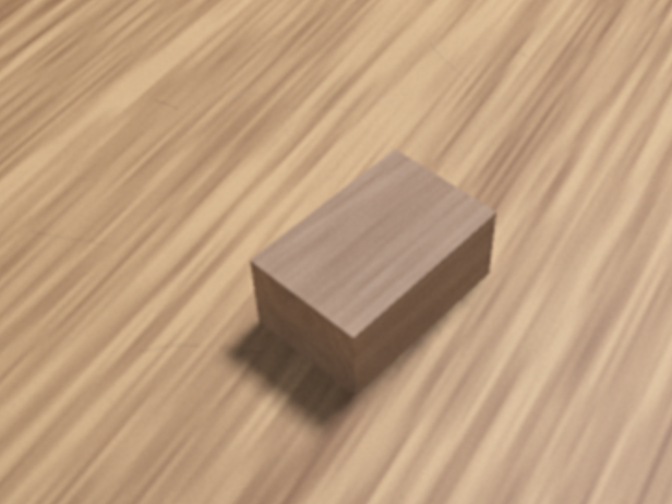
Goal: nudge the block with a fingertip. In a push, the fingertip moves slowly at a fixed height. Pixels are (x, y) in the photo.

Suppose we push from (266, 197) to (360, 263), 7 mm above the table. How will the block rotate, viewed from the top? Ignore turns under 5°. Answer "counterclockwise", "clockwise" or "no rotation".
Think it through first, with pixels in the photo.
In the photo, it goes mostly right.
The center of mass is at (376, 266). Projected to the push's height, it's at (376, 274).
The push's line passes through the center of mass.
Pushing right, through the center of mass, slides it with almost no turn.
Answer: no rotation
